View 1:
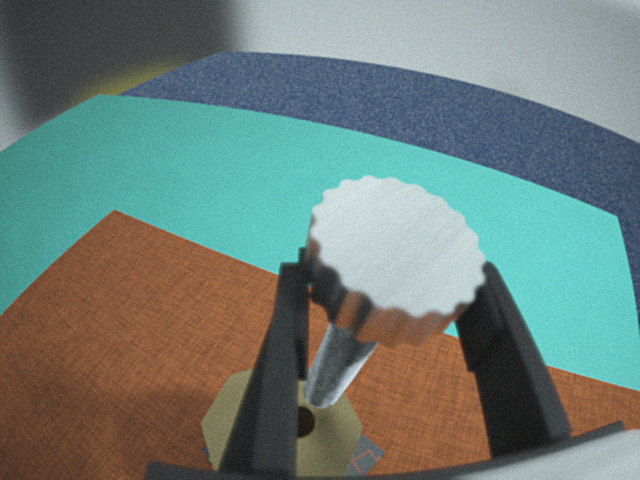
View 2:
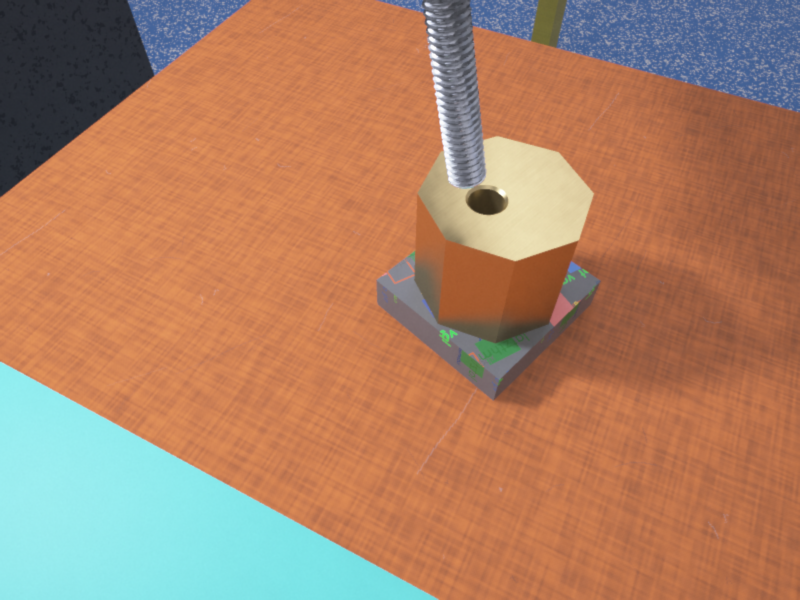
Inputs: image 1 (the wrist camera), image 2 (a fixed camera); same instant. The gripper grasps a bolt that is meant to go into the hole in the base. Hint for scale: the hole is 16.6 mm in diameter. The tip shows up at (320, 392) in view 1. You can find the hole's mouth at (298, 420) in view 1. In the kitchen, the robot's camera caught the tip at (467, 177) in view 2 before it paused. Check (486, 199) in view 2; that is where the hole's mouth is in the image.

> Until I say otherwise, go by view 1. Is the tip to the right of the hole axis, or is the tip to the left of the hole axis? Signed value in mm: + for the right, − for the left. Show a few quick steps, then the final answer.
Tip at (320, 392), hole at (298, 420)
Gap along the axis ≈ 19.2 mm
Pushed straight in, it lands at (320, 407)
Its miss has a component of 24.2 px to the right
Scale that way ≈ 2.08 px/mm
Offset = 24.2 / 2.08 = 11.6 mm
So: 11.6

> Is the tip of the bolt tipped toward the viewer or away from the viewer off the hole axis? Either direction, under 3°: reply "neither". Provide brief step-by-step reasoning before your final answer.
Tip at (320, 392)
50 mm back along its center line: (346, 344)
If it were straight, that would be at (317, 332)
The difference has a component of 14.0 px toward the viewer
At about 2.66 px/mm, that's 14.0 / 2.66 = 5.3 mm
Its upper end leans asin(5.3 / 50) = 6° that way, so its tip points away from the viewer
So: away

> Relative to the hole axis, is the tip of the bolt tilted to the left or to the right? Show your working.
Tip at (320, 392)
50 mm back along its center line: (346, 344)
If it were straight, that would be at (317, 332)
The difference has a component of 26.7 px to the right
At about 3.13 px/mm, that's 26.7 / 3.13 = 8.5 mm
Its upper end leans asin(8.5 / 50) = 10° that way, so its tip points to the left
So: left

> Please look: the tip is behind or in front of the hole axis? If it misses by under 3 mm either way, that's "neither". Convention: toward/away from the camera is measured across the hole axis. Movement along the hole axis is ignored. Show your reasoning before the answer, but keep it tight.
View 1: tip at (320, 392), hole at (298, 420)
View 2: tip at (467, 177), hole at (486, 199)
Let g be the gap along the axis, d the offset away from view 1's camera, and s the offset to the right in view 1
s ≈ 11.6 mm
In view 1 it looks 10.3 mm out along the axis: 0.32 g + 0.94 d - 0.1 s = 10.3
In view 2 it looks 7.7 mm out along the axis: 0.72 g - 0.66 d - 0.21 s = 7.7
Solving: g = 19.2 mm, d = 5.6 mm
So: behind

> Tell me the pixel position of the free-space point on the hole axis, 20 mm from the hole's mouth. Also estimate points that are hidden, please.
(294, 406)

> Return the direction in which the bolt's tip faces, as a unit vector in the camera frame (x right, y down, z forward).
[-0.16, 0.66, 0.73]

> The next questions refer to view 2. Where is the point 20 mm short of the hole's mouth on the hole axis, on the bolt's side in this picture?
(492, 164)

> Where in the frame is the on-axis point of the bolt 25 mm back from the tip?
(460, 124)

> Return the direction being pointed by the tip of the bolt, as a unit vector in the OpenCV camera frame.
[0.18, 0.65, 0.74]

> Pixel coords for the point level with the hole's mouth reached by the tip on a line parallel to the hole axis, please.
(463, 211)

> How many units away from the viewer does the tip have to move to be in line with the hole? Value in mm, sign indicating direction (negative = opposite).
8.8

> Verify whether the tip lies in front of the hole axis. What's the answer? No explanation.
yes

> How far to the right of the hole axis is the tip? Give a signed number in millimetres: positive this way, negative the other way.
-9.5
